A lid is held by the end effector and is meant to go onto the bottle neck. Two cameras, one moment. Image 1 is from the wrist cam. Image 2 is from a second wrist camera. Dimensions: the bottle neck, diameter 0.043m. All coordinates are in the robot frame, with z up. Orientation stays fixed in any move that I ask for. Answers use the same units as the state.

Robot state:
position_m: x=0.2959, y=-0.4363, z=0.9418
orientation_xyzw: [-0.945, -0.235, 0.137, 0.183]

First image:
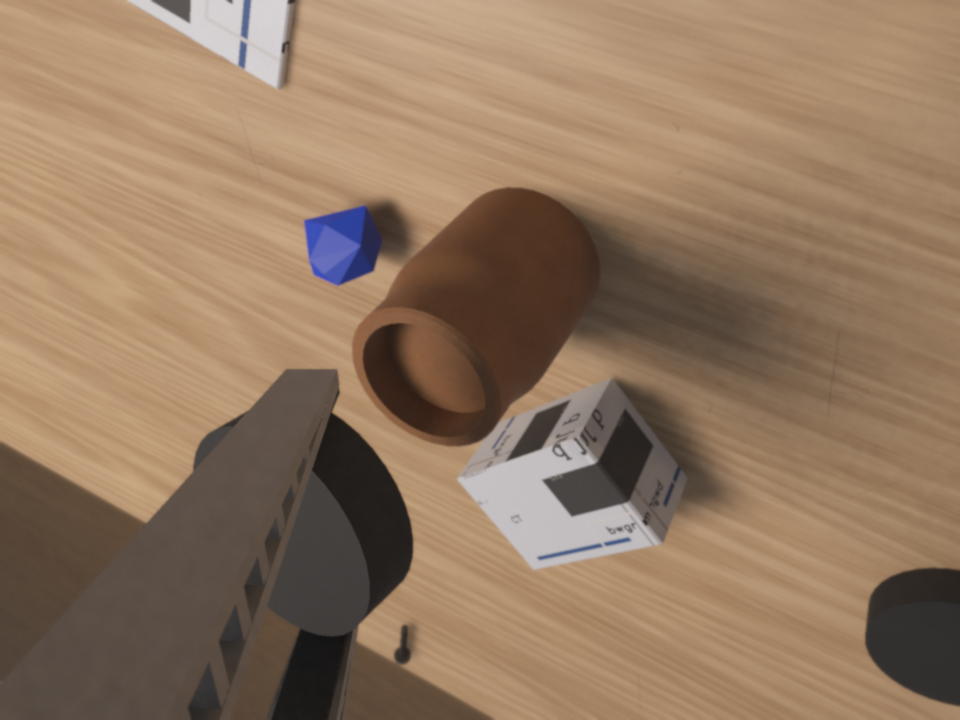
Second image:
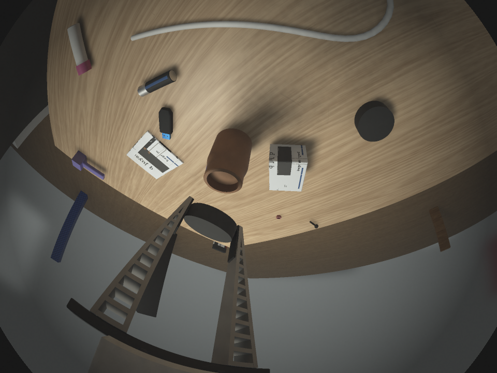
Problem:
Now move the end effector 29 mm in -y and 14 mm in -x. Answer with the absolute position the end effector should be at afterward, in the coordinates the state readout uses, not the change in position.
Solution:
x=0.2819, y=-0.4653, z=0.9418
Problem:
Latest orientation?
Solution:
[-0.945, -0.235, 0.137, 0.183]
